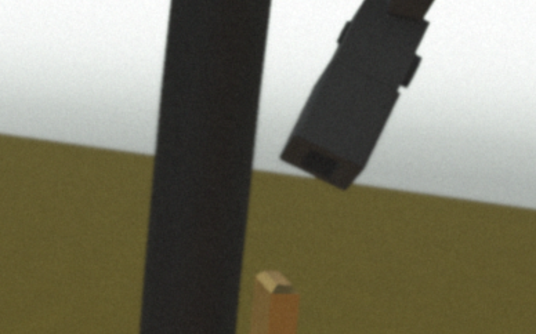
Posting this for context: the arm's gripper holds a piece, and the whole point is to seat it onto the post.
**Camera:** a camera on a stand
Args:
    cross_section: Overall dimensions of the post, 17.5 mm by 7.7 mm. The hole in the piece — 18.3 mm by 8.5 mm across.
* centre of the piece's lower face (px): [320, 163]
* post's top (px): [277, 277]
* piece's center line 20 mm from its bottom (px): [353, 95]
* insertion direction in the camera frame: [-0.06, 0.96, 0.29]
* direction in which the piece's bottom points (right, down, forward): [-0.44, 0.89, -0.13]
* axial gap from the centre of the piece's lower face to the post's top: 34 mm
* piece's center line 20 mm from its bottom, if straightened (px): [327, 85]
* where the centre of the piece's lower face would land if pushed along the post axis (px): [308, 292]
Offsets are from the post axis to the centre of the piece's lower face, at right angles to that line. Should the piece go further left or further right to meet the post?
left
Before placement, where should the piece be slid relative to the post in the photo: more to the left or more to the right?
It should be slid more to the left.
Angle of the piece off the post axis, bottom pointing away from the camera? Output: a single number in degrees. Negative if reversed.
-27
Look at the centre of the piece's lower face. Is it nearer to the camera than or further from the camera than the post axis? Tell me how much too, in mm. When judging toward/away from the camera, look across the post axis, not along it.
13 mm nearer
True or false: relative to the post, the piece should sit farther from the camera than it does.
True
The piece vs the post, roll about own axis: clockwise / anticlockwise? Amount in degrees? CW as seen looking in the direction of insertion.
13° clockwise
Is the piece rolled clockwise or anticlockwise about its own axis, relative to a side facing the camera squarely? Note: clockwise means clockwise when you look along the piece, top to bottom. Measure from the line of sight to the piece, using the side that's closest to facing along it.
anticlockwise
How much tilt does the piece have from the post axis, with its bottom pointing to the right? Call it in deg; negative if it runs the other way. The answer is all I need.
-20
